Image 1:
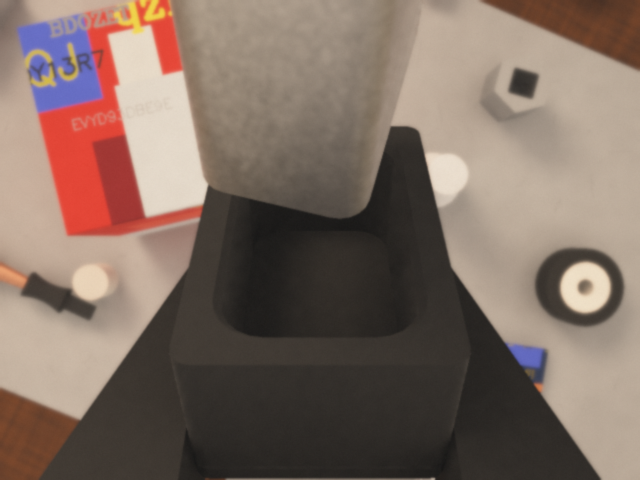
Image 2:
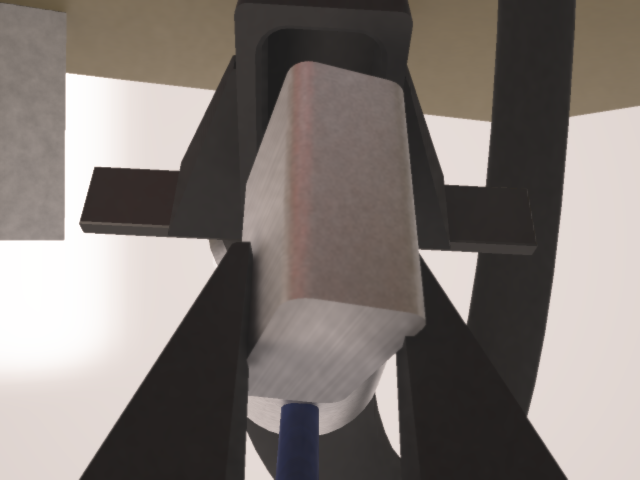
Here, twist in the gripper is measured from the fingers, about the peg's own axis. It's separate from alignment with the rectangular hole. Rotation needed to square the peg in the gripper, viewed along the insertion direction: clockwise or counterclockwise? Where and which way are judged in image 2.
Counterclockwise
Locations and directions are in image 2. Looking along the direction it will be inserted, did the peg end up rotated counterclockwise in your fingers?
No
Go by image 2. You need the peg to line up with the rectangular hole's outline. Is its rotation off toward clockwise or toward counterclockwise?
It's off toward clockwise.
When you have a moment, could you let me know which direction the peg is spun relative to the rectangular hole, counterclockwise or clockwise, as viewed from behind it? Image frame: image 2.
Clockwise
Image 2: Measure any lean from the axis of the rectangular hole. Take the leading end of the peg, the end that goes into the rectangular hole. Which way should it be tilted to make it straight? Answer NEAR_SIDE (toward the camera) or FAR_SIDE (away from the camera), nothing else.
FAR_SIDE
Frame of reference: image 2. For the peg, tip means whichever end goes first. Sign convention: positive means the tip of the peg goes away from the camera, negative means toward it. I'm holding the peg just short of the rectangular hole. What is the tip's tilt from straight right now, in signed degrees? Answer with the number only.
-16
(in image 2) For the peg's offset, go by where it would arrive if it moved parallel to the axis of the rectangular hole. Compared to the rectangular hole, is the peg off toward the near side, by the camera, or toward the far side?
Toward the near side, 6.0 mm.
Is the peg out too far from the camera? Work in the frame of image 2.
No
